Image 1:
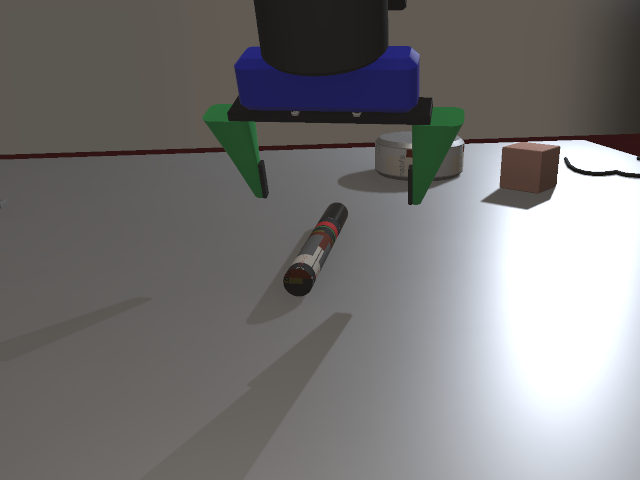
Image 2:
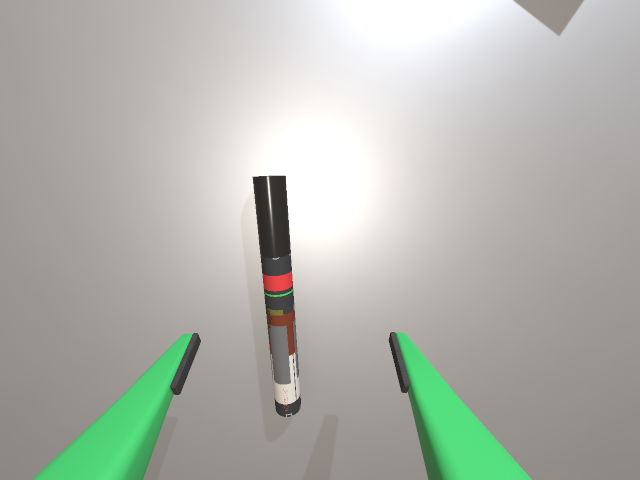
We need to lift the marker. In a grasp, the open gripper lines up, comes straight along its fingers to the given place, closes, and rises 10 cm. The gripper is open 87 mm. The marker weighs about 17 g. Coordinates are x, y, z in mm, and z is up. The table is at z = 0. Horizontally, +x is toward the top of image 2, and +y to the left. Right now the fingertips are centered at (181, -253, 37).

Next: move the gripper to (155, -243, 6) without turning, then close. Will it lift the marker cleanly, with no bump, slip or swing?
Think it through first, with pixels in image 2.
Open fingertips: (209, 343) and (356, 342)
Their height above the table: 6 mm
Way in: clear.
The fingers overlap it by 12 mm from their tips.
Width at the pads: 15 mm
Once gripped, the pads press on it head-on.
Weight: about 17 g
Center of mass: (279, 303)
The pads can hold that.
Answer: Yes

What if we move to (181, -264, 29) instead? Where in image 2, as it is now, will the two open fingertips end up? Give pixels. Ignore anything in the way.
(229, 326) and (407, 325)

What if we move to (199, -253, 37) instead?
(195, 300) and (391, 299)
